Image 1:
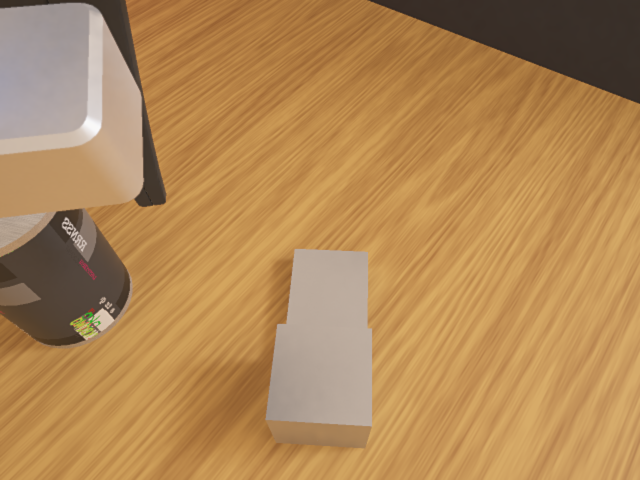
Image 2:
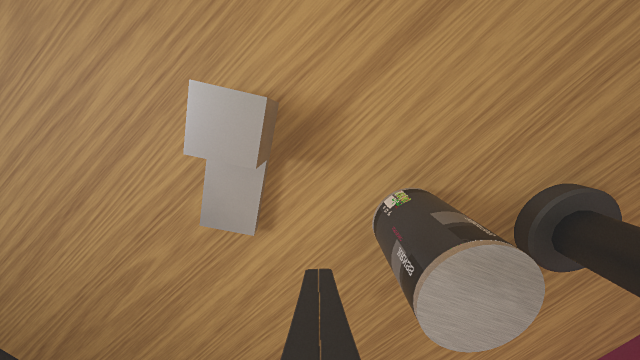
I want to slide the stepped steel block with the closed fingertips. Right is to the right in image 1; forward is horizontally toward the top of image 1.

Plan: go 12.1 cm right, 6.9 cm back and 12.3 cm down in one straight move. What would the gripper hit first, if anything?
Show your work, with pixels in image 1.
Path of the gripper's tip: (153, 201) to (406, 427)
Height above the table: 13.1 cm to 0.8 cm
After 11.8 cm, a finger hits the stepped steel block at (329, 361).
Answer: The stepped steel block
